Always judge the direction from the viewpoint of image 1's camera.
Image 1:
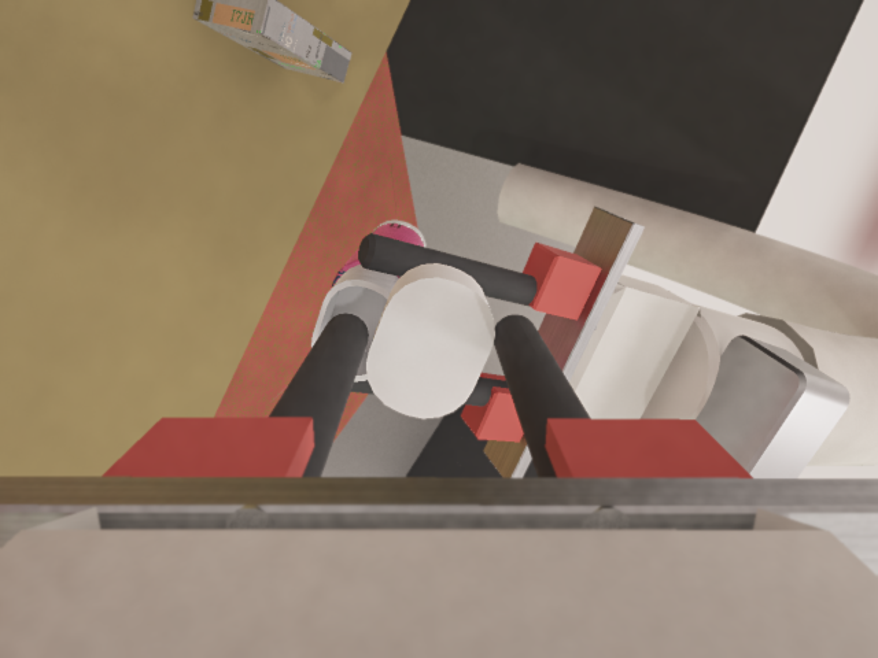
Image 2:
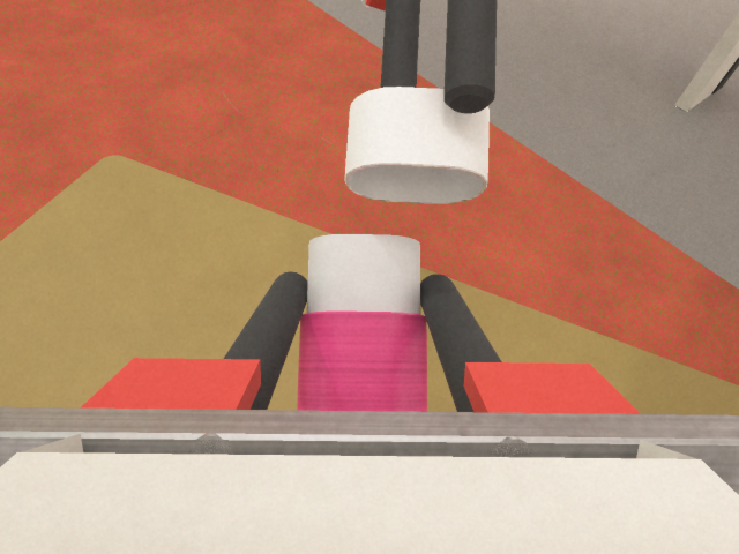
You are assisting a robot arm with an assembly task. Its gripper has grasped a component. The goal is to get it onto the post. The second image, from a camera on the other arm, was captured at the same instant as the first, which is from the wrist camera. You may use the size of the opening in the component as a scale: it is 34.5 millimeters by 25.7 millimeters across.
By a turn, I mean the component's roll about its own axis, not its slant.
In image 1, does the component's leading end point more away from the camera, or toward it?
away

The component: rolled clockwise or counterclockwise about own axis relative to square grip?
clockwise

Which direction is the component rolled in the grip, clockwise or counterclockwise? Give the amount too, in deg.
clockwise, 22°
